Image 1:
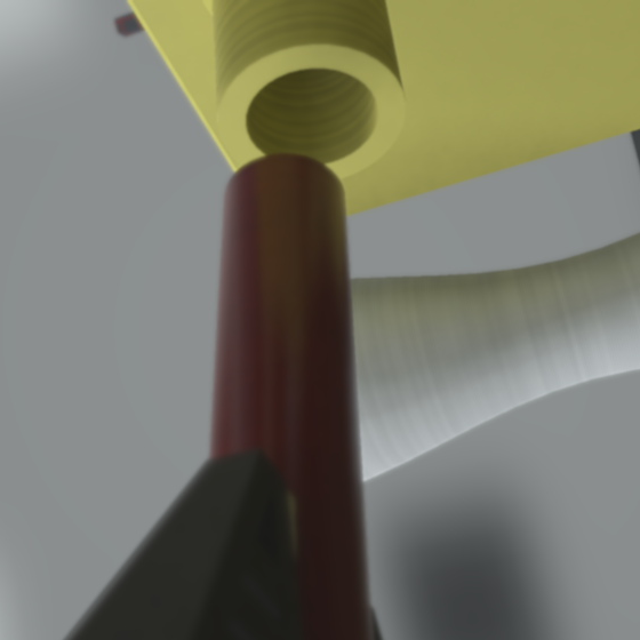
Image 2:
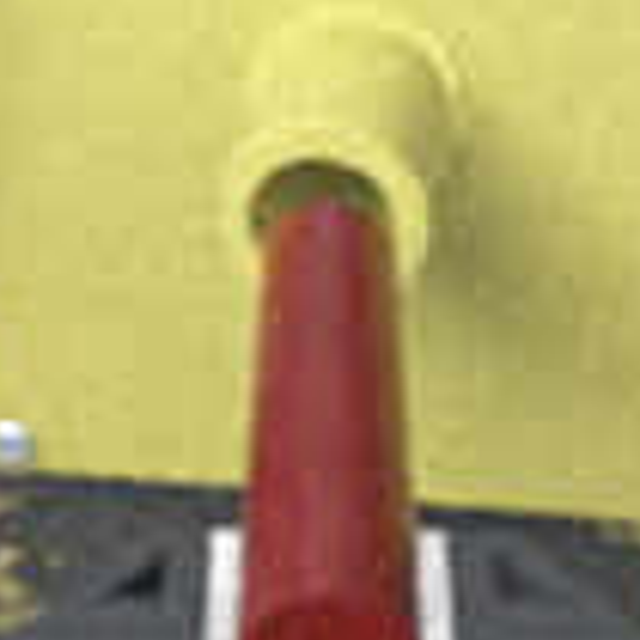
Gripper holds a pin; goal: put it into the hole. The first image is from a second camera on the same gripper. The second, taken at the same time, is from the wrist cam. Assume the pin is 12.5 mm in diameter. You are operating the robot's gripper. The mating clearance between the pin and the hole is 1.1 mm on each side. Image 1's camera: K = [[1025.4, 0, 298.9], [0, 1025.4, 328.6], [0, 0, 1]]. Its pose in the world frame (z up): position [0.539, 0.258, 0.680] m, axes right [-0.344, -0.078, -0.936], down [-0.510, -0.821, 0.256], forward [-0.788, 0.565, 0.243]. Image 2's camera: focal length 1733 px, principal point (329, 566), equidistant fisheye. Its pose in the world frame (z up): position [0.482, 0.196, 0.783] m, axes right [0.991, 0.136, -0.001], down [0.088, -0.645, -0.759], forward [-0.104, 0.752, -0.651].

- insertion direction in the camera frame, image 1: [-0.08, -0.82, 0.57]
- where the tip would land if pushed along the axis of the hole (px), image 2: (347, 195)

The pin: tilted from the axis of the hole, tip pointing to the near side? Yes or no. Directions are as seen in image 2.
no

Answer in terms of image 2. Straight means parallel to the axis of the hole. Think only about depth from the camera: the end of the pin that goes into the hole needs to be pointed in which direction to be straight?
Toward the camera

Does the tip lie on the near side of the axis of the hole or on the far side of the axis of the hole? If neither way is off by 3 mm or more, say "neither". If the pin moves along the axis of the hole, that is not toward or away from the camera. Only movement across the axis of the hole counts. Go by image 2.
near side
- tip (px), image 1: (284, 201)
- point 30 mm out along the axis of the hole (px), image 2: (270, 399)
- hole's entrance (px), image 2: (321, 223)
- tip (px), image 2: (329, 263)
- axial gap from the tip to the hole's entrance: 1.29 cm

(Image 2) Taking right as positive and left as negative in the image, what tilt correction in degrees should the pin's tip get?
7.3°

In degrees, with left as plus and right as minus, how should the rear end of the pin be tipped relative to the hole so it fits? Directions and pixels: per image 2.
+7.3°
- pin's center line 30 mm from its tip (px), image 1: (285, 442)
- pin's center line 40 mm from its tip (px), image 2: (329, 541)
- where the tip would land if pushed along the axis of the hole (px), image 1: (276, 113)
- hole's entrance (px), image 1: (311, 119)
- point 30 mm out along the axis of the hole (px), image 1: (339, 344)
